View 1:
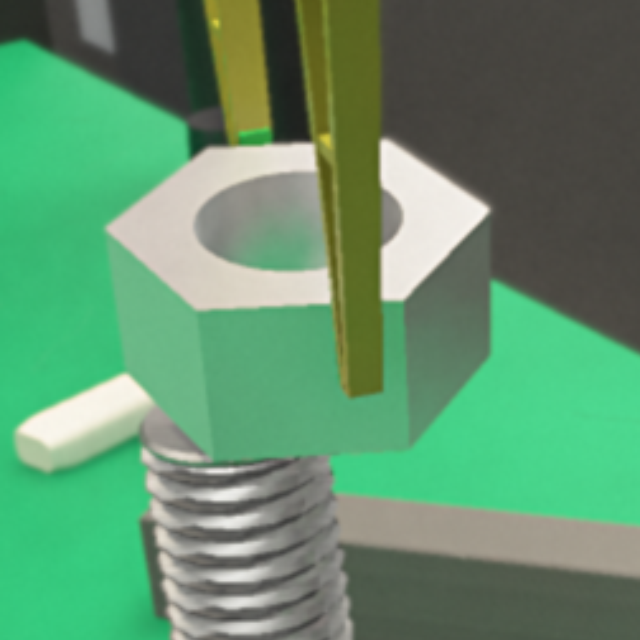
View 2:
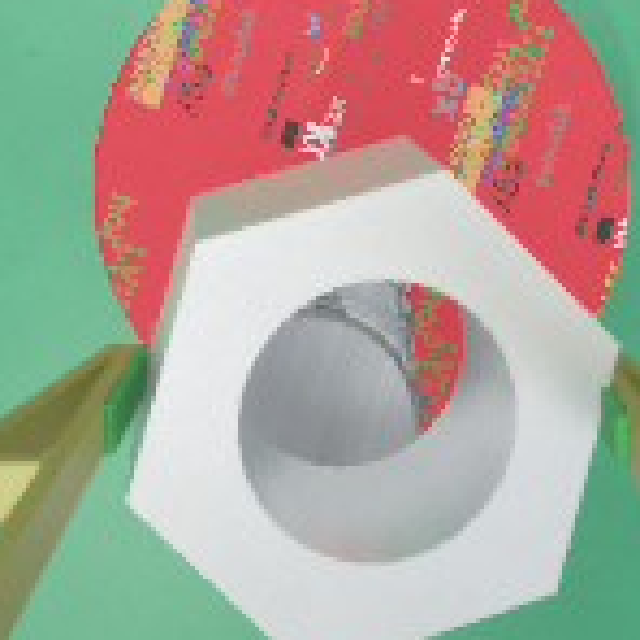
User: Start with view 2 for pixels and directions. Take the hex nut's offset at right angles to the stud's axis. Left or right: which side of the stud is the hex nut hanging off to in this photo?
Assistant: right
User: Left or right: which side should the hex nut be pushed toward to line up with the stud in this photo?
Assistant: left
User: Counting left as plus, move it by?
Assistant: 2.9 mm
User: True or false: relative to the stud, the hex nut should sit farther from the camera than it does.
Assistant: True
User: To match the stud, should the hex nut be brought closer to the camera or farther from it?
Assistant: Farther
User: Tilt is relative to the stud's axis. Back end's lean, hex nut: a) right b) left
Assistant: a
